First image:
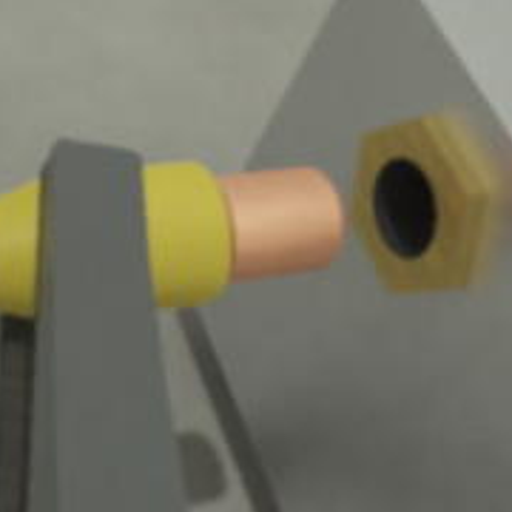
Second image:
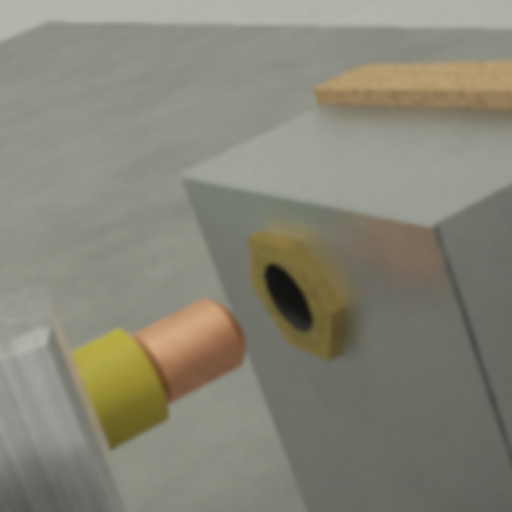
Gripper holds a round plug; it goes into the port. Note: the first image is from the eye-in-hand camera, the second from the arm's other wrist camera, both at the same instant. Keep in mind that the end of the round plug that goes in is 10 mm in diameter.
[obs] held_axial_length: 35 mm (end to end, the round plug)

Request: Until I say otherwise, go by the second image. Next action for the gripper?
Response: It's lined up and straight, so guide it straight in.
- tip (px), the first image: (325, 217)
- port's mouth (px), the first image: (403, 208)
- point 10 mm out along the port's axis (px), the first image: (317, 218)
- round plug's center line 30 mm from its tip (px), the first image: (33, 251)
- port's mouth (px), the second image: (288, 297)
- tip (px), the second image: (230, 327)
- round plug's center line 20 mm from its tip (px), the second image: (101, 395)
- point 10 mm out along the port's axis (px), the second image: (225, 330)
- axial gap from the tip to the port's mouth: 9.3 mm
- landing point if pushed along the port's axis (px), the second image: (288, 297)
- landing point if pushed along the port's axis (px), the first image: (404, 208)
